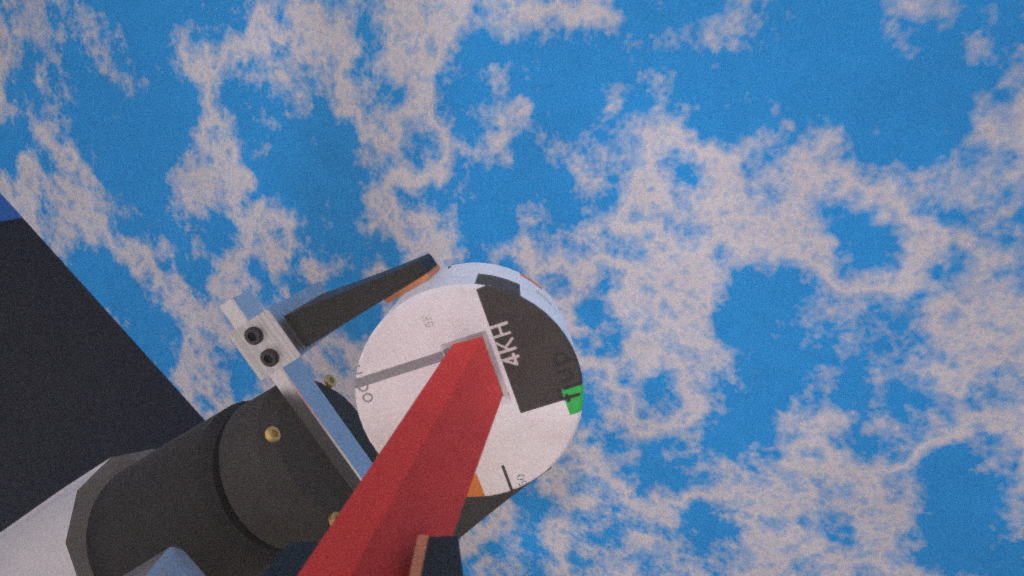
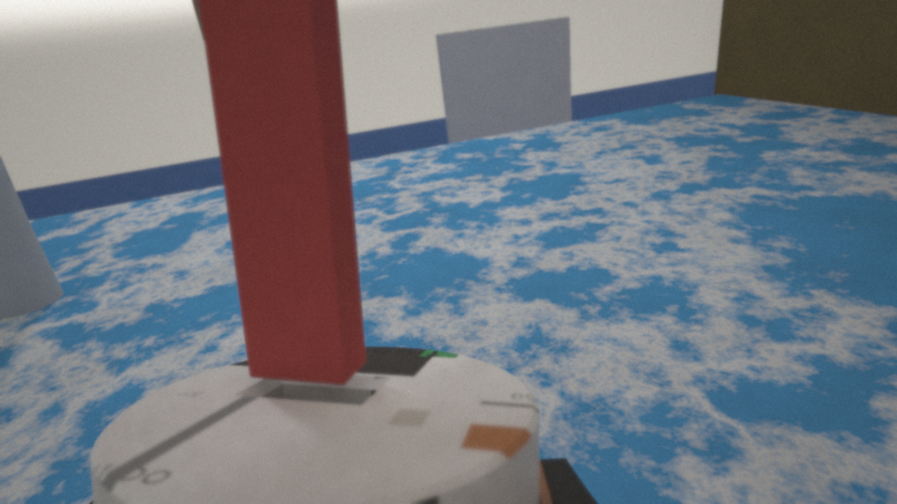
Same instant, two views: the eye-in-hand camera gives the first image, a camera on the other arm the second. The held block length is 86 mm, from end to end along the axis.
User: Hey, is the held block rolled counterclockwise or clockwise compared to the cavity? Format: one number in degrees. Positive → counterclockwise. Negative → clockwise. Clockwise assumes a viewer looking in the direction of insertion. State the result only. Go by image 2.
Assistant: -1

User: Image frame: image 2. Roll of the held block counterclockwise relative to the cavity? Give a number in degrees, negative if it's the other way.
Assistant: -1

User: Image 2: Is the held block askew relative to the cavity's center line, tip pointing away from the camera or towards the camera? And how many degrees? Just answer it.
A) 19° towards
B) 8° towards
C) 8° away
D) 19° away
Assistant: C

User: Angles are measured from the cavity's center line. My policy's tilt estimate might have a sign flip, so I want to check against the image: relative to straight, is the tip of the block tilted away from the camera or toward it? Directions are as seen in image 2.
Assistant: The tip is tilted away from the camera.

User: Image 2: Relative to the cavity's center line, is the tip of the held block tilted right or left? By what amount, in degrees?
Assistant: Right, 4°

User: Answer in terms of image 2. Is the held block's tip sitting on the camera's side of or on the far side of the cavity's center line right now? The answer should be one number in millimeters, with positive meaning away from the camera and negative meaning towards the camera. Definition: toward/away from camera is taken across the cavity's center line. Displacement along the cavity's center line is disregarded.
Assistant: 2.2

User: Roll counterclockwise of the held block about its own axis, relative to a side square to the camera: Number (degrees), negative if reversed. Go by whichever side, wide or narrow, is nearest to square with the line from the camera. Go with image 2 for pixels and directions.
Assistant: -31
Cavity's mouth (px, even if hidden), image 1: [476, 374]
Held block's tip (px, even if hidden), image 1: [478, 369]
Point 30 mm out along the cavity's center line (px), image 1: [467, 422]
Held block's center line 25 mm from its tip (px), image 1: [456, 412]
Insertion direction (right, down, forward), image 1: [0.01, -0.22, 0.97]
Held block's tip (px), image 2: [309, 371]
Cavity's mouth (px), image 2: [316, 386]
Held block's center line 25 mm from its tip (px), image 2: [294, 230]
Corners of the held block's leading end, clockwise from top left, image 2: [253, 377], [279, 358], [363, 364], [344, 385]
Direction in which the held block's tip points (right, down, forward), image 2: [0.04, 0.98, 0.22]
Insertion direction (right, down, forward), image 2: [0.01, 1.00, 0.07]
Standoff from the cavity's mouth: 2.1 mm
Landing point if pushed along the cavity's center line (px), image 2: [310, 382]
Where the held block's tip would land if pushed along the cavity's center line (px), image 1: [478, 366]
